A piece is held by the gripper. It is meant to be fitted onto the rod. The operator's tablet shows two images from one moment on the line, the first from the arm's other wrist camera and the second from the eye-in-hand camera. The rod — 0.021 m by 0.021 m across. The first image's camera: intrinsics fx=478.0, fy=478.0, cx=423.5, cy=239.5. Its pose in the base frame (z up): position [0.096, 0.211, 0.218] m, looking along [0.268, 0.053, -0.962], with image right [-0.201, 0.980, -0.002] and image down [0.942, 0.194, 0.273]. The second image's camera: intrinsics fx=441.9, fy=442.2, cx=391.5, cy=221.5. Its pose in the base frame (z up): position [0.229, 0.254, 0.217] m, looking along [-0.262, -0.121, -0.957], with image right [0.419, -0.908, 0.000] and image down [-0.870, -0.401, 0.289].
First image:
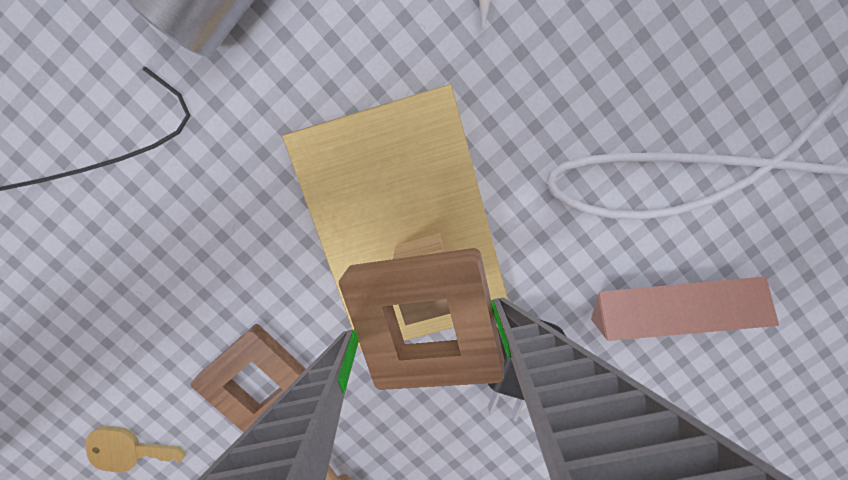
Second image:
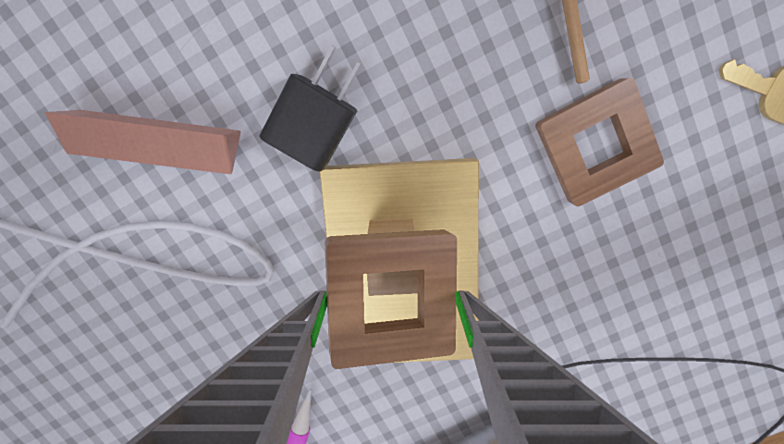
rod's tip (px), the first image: (423, 294)
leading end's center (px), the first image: (426, 315)
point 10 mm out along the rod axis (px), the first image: (423, 304)
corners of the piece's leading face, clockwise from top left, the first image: (346, 265), (479, 246), (505, 364), (382, 373)
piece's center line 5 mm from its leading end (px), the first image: (424, 324)
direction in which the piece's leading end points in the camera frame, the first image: [0.19, -0.42, 0.89]
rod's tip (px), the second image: (392, 271)
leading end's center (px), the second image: (389, 293)
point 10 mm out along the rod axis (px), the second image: (392, 281)
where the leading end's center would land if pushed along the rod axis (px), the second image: (389, 271)
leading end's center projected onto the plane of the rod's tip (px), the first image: (426, 293)
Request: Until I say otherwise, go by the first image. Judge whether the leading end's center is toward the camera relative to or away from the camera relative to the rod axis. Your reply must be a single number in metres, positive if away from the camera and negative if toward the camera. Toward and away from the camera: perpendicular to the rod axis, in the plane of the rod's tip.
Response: -0.0004
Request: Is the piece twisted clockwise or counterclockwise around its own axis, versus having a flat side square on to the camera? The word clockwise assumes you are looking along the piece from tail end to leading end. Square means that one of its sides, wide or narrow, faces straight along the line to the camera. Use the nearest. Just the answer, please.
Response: counterclockwise
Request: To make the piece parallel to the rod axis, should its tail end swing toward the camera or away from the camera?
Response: toward
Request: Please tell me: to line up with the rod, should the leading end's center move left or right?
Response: left
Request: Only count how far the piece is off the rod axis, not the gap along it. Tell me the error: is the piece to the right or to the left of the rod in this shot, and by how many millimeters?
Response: To the right, 1.1 millimeters
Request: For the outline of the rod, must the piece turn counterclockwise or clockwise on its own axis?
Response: counterclockwise
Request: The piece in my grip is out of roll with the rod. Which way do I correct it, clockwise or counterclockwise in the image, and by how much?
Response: Counterclockwise, by 3°.
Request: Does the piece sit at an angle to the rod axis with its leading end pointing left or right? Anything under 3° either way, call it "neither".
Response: right
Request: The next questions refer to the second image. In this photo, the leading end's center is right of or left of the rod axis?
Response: left
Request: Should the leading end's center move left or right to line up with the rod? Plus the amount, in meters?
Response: 0.0011 m right
